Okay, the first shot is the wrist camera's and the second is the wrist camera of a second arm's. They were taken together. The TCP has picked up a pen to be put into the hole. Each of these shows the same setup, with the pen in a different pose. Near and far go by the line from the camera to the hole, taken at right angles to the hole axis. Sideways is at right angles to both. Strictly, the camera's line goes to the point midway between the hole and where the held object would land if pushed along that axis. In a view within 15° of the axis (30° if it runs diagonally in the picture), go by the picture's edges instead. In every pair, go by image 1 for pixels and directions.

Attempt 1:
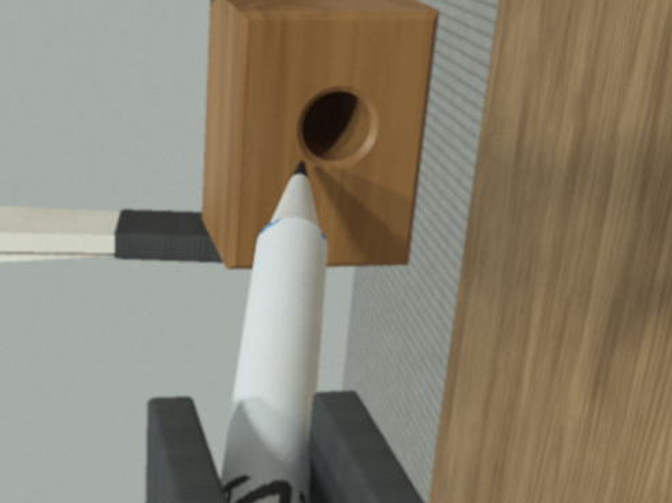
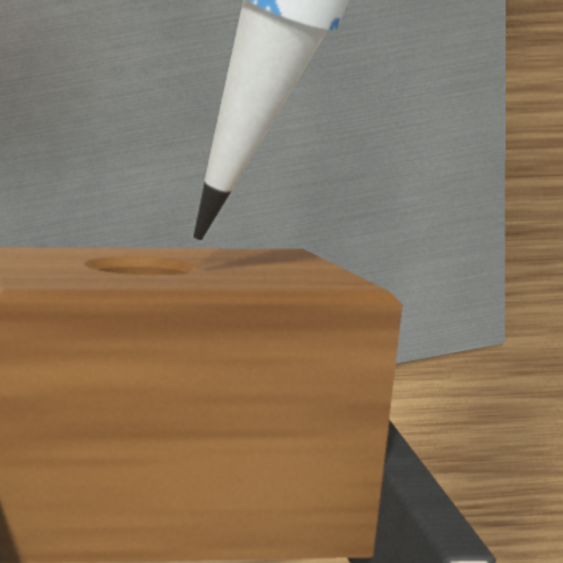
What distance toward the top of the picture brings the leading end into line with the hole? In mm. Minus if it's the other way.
4.8
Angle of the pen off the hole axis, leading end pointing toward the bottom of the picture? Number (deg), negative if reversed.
-14
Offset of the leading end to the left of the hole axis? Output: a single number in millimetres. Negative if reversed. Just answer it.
7.0
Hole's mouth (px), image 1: (337, 128)
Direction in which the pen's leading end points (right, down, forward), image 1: [0.15, -0.66, 0.73]
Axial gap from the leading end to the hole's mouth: 4.2 mm

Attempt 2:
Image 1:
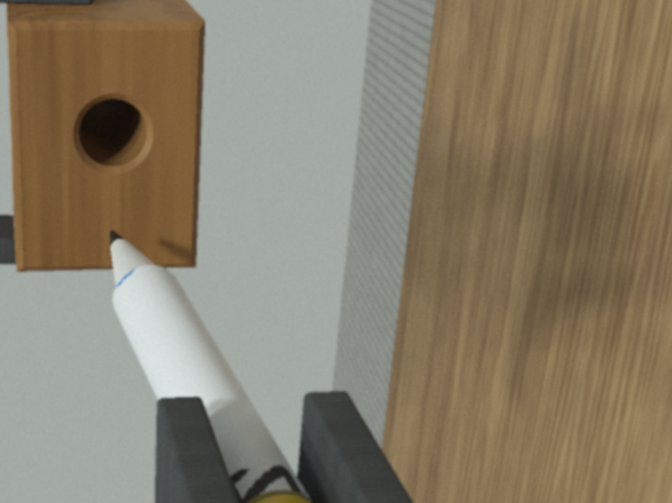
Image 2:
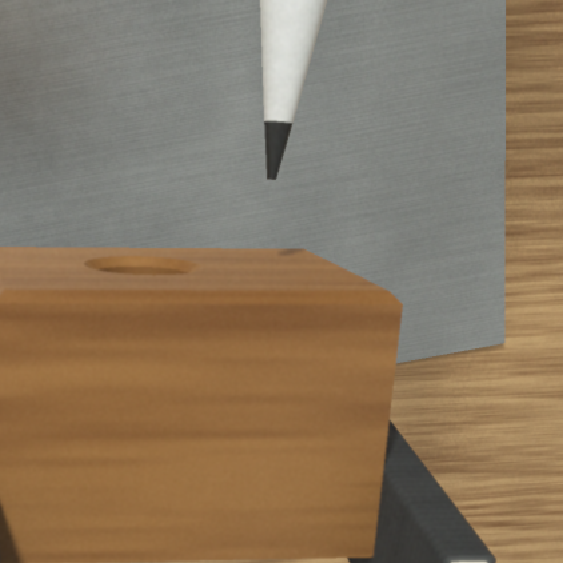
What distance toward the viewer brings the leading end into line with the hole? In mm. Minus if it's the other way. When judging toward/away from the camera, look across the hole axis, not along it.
13.7
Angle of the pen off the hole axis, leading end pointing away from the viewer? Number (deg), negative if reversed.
-6
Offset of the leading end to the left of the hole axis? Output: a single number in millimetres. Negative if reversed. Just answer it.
5.4
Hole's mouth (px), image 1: (113, 134)
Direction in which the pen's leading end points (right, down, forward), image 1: [-0.23, -0.52, 0.82]
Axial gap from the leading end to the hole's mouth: 10.3 mm

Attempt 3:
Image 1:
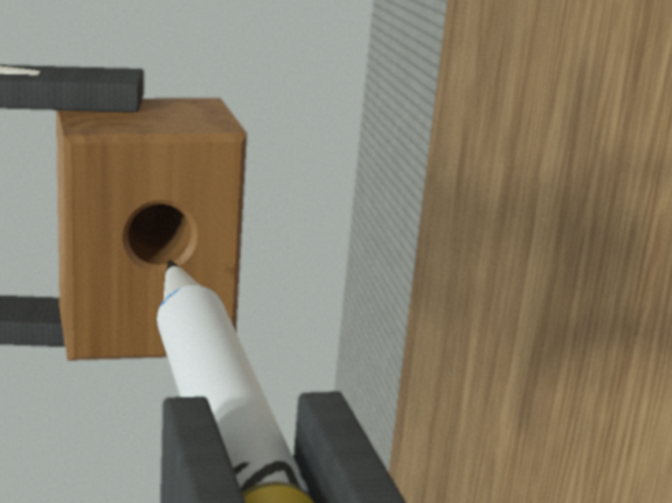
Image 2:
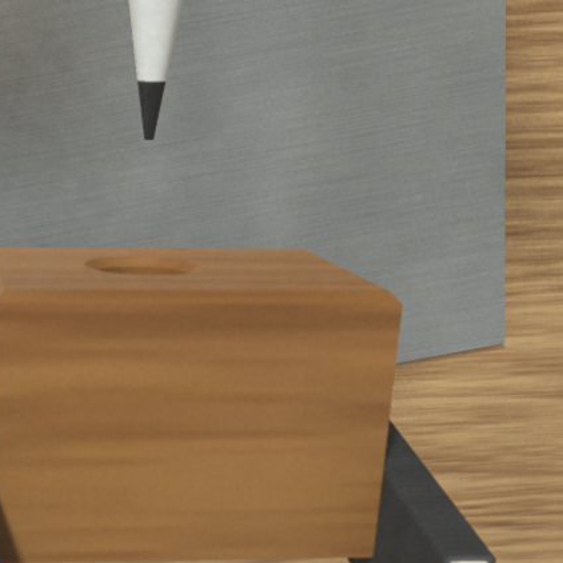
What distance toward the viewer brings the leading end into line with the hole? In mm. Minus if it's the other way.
0.0
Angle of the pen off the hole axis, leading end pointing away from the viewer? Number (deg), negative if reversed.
0
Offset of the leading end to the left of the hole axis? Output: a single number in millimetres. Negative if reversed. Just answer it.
0.0
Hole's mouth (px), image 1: (160, 236)
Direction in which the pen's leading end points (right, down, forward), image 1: [-0.11, -0.46, 0.88]
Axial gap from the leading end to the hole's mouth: 14.5 mm
